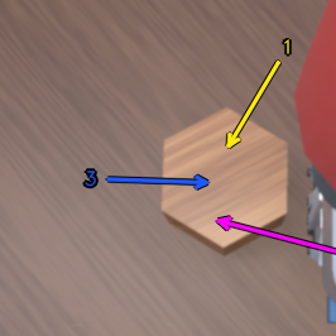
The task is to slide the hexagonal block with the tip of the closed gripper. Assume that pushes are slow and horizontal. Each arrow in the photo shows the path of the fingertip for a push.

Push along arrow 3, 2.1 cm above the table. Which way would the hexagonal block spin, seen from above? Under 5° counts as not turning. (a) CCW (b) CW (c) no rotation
c
